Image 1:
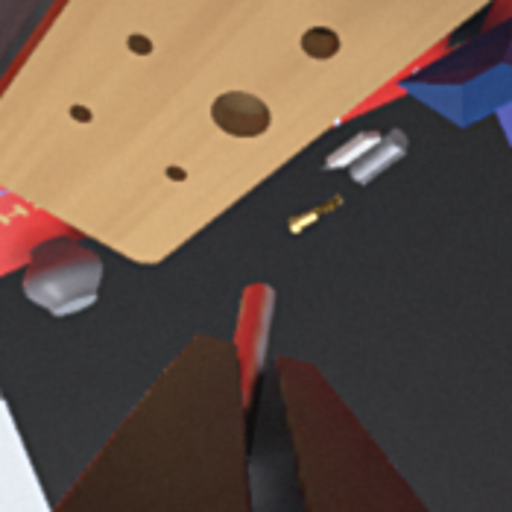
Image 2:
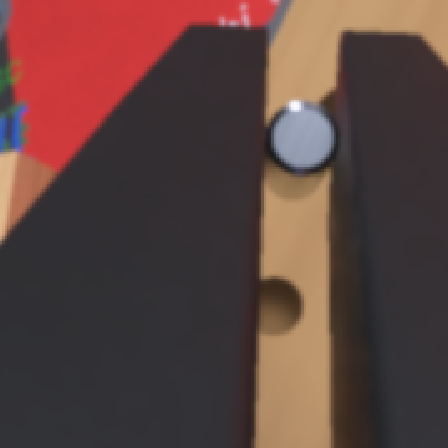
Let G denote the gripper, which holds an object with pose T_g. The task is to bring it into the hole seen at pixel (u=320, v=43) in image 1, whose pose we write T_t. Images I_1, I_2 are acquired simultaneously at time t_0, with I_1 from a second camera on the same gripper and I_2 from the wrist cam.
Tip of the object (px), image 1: [261, 292]
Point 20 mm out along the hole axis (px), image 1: [305, 132]
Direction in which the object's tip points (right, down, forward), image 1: [0.16, -0.88, 0.45]
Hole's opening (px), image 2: [274, 306]
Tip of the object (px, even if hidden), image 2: [292, 170]
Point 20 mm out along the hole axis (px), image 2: [276, 306]
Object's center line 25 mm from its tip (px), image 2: [301, 144]
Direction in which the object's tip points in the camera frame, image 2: [-0.03, 0.08, 1.00]
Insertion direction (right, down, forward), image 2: [-0.03, 0.08, 1.00]
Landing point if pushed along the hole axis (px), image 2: [283, 199]
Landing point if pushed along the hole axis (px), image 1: [296, 95]
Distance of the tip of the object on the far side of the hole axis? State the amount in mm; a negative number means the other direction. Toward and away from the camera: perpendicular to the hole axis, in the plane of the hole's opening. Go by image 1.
11.8
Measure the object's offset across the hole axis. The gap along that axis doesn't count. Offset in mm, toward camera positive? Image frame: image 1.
-11.8 mm
